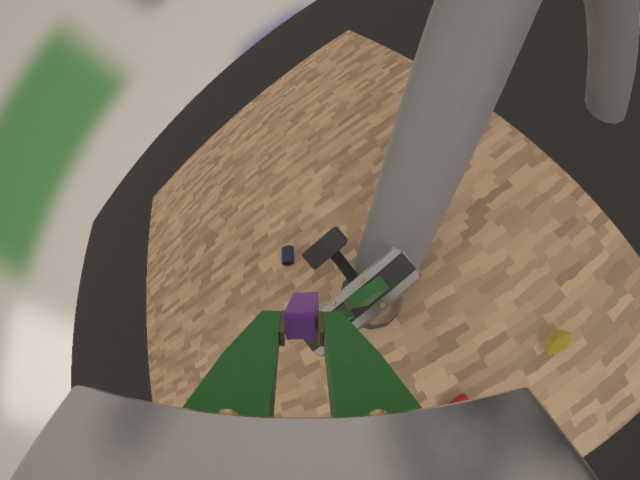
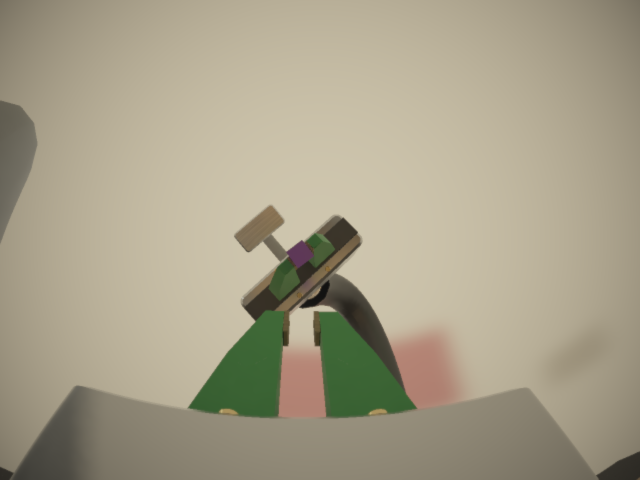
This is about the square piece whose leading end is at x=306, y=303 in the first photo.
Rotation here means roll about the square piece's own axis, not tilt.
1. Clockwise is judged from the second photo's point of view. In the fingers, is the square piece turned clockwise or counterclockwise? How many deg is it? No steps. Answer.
5 degrees clockwise
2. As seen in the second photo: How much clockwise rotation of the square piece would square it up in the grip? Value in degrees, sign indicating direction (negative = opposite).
-5
